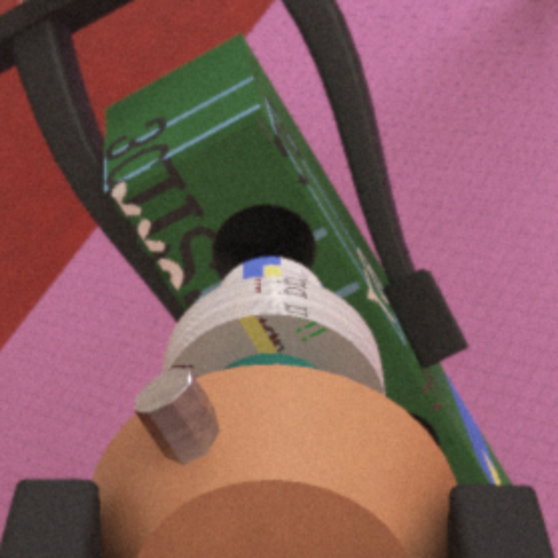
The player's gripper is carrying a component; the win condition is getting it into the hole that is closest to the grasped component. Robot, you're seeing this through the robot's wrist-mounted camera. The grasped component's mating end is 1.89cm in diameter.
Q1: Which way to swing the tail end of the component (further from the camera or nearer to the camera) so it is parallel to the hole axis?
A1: further

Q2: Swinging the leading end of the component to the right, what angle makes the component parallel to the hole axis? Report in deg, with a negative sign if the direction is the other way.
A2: -5.2

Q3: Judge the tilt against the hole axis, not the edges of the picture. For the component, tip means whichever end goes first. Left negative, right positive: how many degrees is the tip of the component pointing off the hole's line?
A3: 5.2°

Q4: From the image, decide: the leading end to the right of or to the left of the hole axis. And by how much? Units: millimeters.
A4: 0.7 mm left

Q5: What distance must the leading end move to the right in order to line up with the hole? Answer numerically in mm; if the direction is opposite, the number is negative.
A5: 0.7

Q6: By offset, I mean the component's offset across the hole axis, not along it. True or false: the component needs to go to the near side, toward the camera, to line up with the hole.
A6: False

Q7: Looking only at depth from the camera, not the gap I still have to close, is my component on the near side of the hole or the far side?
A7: It's on the near side.

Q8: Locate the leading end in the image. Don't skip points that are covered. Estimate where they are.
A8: [271, 304]

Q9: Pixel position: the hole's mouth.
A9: [263, 251]

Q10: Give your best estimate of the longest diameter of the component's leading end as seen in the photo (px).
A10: 106

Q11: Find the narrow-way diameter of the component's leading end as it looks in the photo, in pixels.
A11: 93

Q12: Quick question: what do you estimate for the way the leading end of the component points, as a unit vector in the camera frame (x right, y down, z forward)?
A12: [0.06, -0.35, 0.94]

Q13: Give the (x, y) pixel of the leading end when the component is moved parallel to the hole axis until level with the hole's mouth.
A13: [244, 170]

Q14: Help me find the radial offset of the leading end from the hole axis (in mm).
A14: 19.2
